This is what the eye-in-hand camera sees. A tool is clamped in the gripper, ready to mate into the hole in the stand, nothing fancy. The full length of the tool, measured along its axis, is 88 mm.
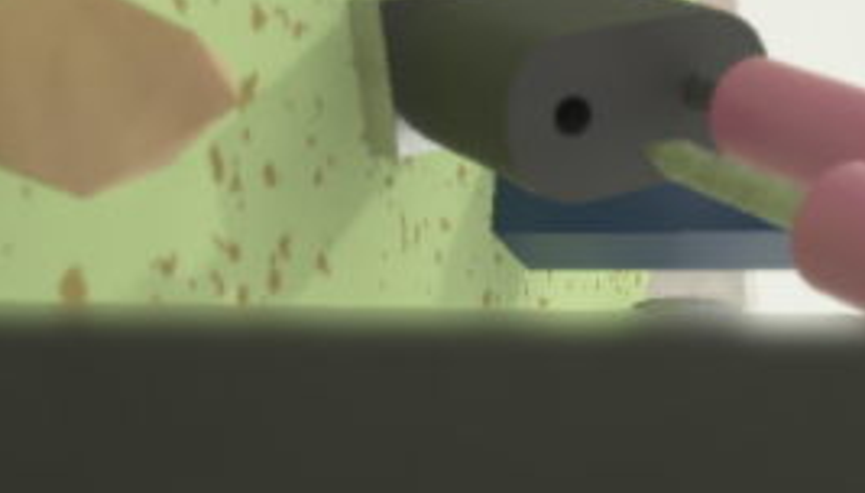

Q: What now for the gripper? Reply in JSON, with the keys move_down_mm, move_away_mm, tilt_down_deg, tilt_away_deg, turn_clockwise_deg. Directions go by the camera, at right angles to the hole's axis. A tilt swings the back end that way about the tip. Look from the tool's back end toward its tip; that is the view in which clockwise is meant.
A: {"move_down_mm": 0.0, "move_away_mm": 0.0, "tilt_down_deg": 0, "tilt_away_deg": 0, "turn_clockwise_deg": 0}
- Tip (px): (644, 146)
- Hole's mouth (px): (572, 116)
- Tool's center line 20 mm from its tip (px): (758, 193)
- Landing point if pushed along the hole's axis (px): (572, 116)
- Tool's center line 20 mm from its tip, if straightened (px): (758, 193)
